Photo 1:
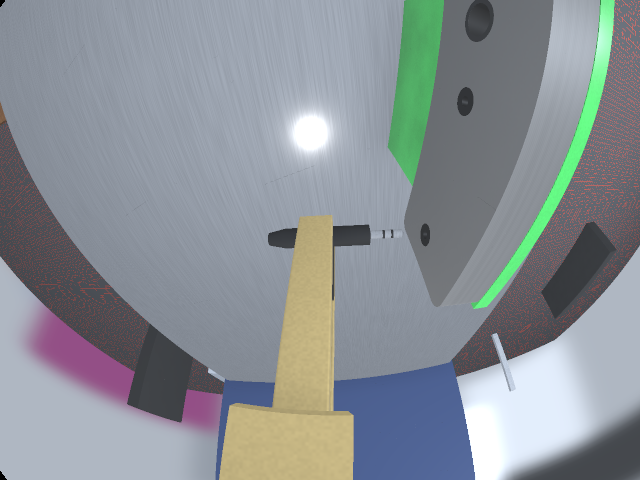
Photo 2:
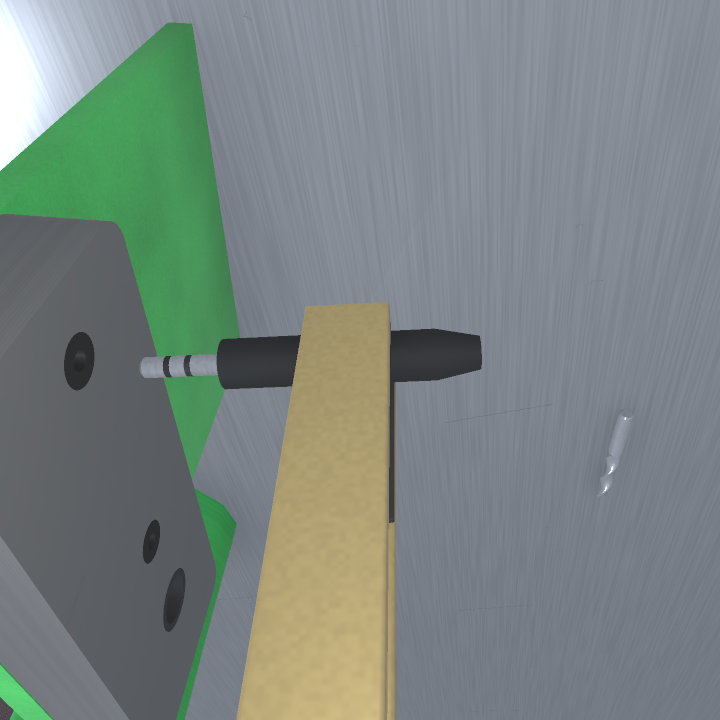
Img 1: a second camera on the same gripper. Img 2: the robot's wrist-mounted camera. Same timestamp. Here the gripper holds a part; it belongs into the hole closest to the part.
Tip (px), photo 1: (402, 233)
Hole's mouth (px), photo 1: (425, 234)
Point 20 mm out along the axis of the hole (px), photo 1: (380, 234)
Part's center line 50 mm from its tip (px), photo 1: (282, 238)
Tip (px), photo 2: (142, 367)
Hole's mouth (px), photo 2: (79, 361)
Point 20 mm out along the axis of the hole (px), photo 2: (197, 371)
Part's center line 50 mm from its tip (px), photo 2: (445, 354)
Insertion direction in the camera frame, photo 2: [-1.00, -0.08, 0.05]
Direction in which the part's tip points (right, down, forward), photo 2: [-1.00, 0.04, 0.09]
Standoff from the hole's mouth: 10.5 mm
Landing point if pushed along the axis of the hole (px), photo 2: (81, 362)
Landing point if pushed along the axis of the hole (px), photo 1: (425, 233)

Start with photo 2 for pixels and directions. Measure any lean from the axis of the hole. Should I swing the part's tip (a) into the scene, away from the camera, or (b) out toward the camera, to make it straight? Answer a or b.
b

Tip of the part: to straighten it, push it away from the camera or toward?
Toward

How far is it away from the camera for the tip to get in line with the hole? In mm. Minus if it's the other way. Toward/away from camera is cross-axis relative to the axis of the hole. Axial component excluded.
-0.6

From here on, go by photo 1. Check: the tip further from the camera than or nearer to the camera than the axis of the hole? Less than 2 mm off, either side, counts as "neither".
neither
